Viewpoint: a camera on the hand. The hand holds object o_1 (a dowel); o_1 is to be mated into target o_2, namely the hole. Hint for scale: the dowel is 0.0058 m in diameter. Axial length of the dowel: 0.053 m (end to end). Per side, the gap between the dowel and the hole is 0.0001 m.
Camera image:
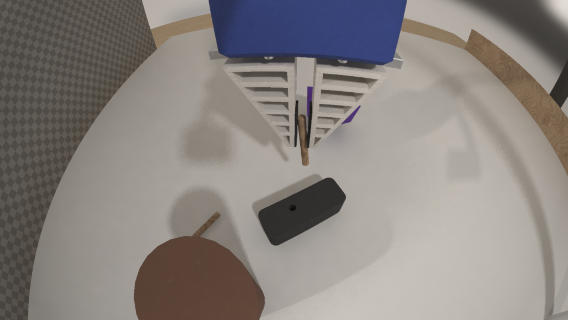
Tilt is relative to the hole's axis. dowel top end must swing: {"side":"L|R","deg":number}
{"side":"R","deg":6}
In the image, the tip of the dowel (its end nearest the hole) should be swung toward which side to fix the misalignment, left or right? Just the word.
left
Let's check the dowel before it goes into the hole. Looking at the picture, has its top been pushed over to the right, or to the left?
Left
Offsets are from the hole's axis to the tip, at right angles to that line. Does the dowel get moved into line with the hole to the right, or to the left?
left
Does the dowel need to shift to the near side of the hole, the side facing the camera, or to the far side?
near
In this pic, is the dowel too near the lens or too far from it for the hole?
Too far
